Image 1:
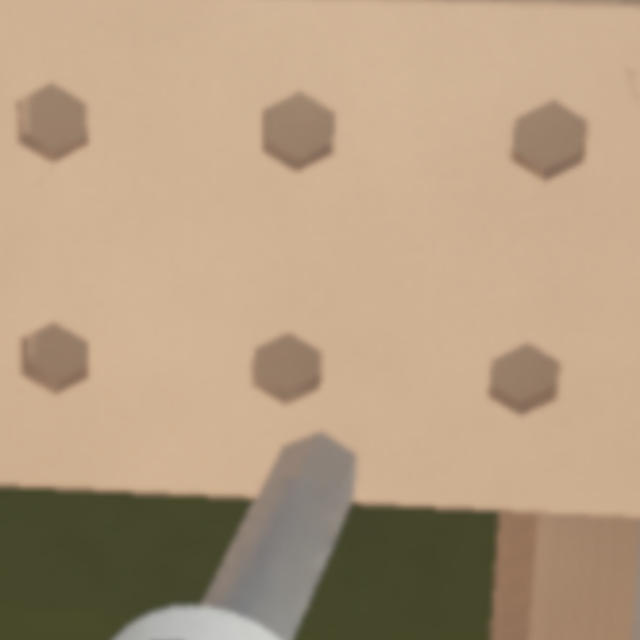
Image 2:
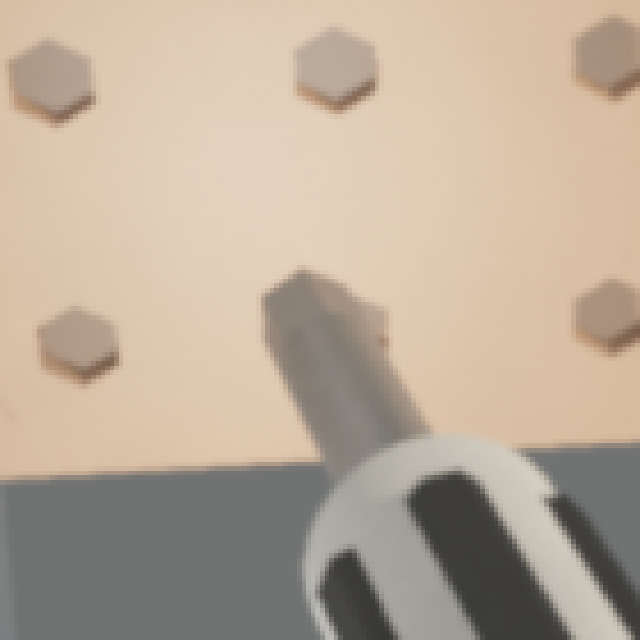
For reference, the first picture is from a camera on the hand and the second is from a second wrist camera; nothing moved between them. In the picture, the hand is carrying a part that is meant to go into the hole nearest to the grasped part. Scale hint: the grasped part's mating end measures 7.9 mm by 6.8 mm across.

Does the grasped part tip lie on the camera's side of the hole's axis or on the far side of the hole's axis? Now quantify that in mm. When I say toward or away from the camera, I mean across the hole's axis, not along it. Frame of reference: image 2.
Far side, 5.8 mm

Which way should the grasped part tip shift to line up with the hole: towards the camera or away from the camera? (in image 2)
Towards

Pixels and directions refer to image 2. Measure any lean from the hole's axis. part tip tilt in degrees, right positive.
-9.8

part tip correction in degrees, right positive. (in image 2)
9.8

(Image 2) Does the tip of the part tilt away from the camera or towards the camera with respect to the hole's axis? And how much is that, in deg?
Away, 1.0 deg

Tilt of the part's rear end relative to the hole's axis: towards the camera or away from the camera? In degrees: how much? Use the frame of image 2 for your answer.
Towards, 1.0 deg

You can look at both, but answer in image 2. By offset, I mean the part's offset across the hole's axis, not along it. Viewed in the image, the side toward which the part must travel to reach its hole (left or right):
Right
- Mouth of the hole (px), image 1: [287, 369]
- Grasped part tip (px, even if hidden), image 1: [320, 467]
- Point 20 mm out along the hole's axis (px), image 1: [277, 447]
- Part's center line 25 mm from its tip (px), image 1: [257, 598]
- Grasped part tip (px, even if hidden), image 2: [304, 311]
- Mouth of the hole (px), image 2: [335, 70]
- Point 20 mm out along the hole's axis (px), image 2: [347, 154]
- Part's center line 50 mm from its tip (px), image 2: [466, 612]
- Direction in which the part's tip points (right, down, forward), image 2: [-0.29, -0.46, 0.84]
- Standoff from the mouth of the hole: 37.1 mm
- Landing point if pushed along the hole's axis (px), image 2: [288, 138]
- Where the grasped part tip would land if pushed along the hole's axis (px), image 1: [333, 316]

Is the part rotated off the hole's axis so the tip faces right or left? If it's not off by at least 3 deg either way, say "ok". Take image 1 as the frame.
Right

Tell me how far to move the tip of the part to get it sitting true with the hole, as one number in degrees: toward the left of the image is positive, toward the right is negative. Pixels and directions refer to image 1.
9.6°
